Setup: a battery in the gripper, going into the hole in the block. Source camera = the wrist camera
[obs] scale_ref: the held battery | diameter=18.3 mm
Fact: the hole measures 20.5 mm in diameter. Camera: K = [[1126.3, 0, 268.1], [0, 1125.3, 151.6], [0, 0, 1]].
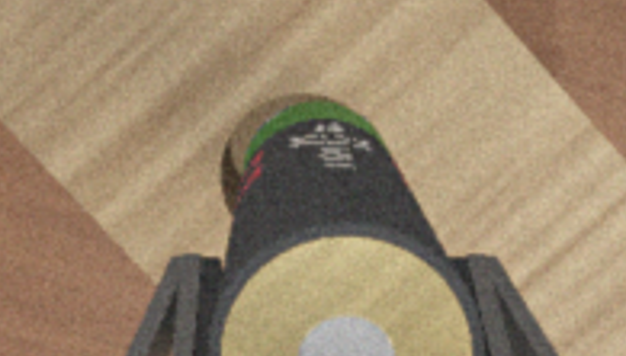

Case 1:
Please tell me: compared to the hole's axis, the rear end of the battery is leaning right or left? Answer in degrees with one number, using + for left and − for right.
0.8
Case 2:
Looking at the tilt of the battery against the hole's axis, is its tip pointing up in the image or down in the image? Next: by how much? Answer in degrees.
1.9° up
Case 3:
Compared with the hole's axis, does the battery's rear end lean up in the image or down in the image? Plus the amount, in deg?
1.9° down
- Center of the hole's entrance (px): [301, 175]
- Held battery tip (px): [317, 174]
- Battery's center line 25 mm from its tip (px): [324, 220]
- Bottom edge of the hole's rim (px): [301, 255]
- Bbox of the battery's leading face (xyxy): [243, 100, 391, 246]
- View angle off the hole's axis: 9.0°
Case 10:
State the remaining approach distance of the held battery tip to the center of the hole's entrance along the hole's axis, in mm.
Hard to tell from nearly end-on: roughly 0 to 6 mm. A side view would settle it.
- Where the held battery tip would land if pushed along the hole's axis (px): [316, 172]
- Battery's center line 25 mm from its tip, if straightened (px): [327, 212]
